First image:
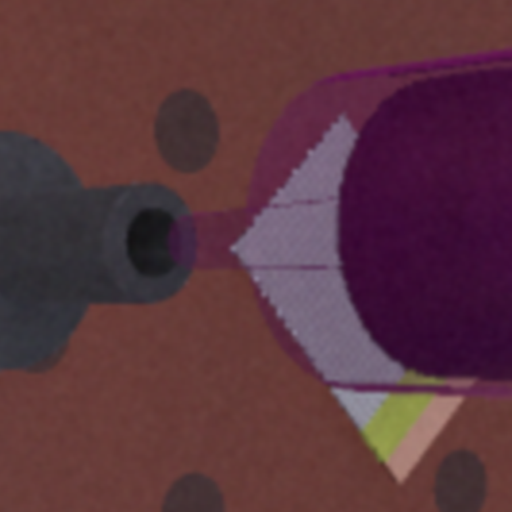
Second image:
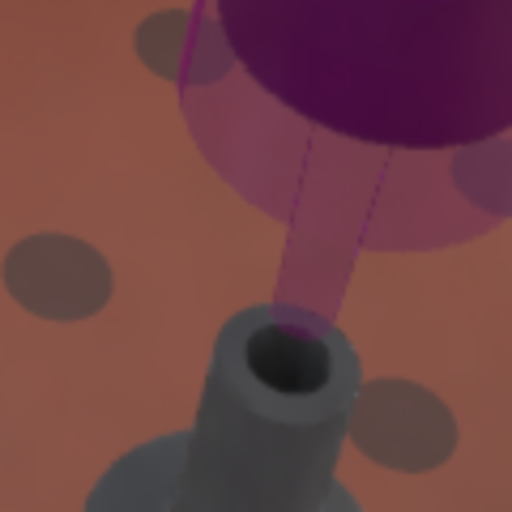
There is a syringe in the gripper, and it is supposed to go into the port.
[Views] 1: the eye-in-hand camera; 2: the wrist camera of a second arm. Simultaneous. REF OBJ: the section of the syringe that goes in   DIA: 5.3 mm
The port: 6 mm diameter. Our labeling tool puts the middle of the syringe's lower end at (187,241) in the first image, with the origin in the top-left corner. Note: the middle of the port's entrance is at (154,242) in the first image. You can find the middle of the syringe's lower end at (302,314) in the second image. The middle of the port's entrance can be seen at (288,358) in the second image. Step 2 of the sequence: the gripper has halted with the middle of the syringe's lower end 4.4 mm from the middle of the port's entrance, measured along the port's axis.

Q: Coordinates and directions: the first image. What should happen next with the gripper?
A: It's lined up and straight, so guide it straight in.
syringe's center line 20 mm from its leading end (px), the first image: (368,232)
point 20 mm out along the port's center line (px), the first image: (326,234)
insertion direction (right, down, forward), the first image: [-0.51, -0.03, 0.86]
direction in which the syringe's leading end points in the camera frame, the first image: [-0.51, -0.03, 0.86]
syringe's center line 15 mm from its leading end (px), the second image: (346,158)
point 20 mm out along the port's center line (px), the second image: (346,153)
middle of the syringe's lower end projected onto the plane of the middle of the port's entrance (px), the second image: (290,358)
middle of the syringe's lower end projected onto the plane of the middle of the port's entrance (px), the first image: (152,242)
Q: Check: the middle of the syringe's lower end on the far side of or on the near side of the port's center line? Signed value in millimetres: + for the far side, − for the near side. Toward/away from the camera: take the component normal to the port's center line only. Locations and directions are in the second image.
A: 0
